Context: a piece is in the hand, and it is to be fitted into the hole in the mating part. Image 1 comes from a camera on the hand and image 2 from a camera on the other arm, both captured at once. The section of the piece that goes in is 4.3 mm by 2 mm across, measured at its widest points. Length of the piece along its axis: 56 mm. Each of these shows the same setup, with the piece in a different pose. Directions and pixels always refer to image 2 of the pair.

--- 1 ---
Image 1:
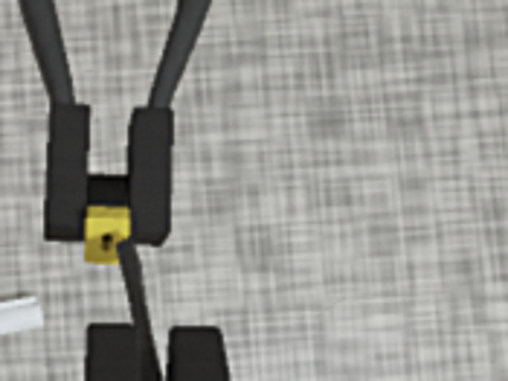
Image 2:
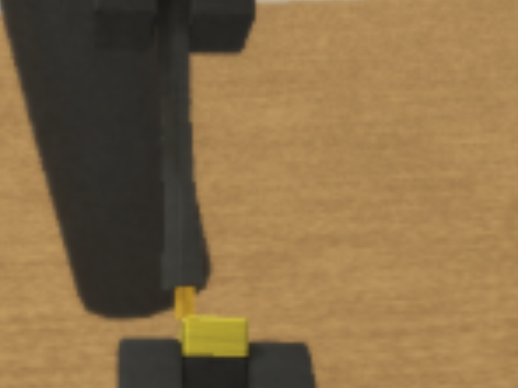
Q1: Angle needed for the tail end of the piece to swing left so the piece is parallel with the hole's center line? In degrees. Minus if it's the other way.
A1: -4
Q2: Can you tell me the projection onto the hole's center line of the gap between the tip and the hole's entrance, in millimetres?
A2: 0.2 mm

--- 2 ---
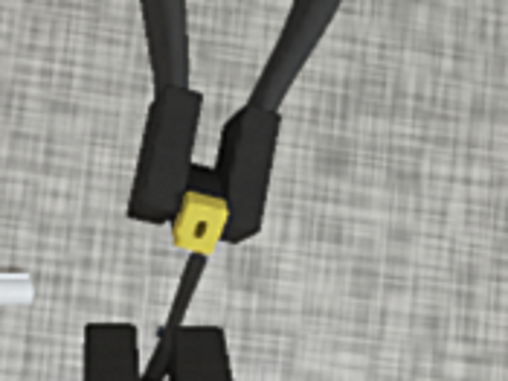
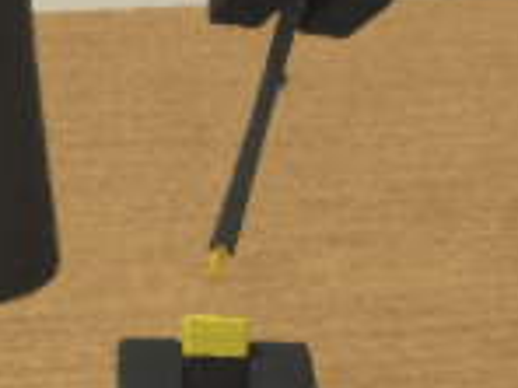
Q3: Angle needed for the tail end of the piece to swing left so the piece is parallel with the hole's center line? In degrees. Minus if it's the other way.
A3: 15
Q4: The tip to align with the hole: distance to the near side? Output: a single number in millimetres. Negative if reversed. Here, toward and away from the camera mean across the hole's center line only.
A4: 3.5
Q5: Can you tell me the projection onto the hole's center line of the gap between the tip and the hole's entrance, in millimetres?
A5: 7.4 mm

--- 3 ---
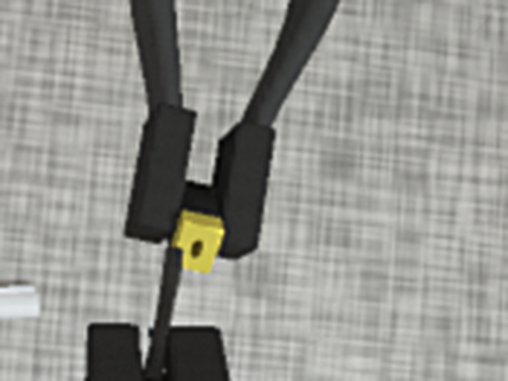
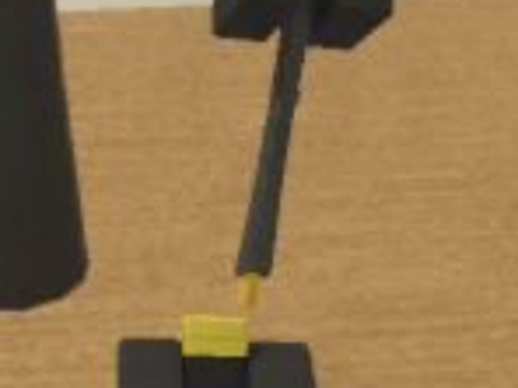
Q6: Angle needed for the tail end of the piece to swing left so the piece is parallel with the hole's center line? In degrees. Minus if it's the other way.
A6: 9
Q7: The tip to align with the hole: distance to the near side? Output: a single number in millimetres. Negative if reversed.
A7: 1.0
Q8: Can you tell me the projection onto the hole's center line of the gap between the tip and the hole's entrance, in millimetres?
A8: 2.9 mm

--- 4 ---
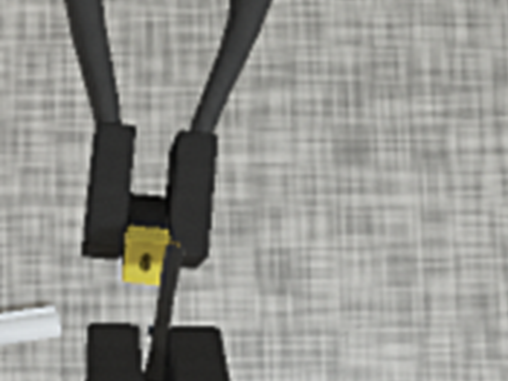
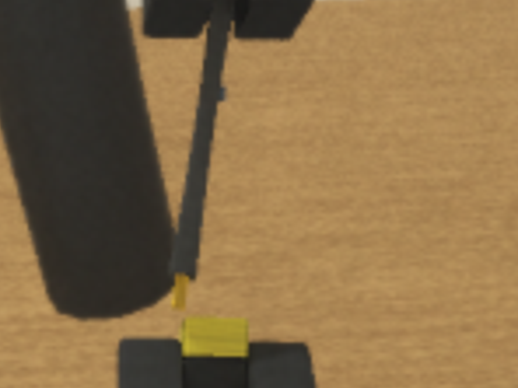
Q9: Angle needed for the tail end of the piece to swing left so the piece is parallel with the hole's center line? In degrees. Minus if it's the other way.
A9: 7
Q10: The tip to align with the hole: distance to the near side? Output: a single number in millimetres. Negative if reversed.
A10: -5.2
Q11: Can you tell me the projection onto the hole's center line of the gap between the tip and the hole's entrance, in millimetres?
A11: 1.3 mm
